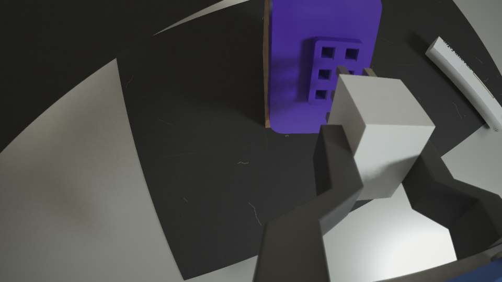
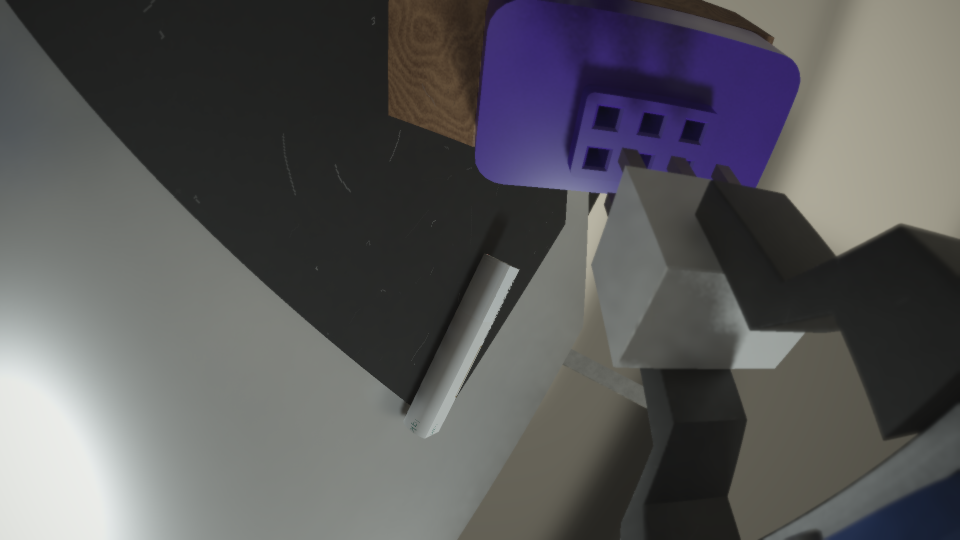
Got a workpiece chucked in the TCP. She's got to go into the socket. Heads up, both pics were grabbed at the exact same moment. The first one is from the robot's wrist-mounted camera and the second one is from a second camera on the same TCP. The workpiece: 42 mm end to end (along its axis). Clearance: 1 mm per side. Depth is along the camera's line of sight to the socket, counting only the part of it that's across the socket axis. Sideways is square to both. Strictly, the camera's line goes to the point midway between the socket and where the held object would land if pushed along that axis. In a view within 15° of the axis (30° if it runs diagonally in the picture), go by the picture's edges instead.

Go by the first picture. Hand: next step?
Move the workpiece 0.8 mm left. Then push it straight in.
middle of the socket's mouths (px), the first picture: (335, 75)
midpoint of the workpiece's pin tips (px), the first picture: (347, 94)
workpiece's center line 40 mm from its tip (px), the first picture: (379, 163)
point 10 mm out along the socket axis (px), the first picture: (341, 86)
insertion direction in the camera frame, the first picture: [0.00, -0.70, 0.72]
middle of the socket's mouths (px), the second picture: (646, 145)
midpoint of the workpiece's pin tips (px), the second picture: (667, 184)
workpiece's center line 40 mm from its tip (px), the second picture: (728, 317)
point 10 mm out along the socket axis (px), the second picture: (657, 165)
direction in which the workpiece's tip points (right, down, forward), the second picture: [0.00, -0.70, 0.72]
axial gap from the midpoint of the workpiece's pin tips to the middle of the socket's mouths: 17.2 mm
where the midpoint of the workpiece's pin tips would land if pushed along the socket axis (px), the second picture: (647, 147)
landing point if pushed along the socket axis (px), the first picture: (337, 74)
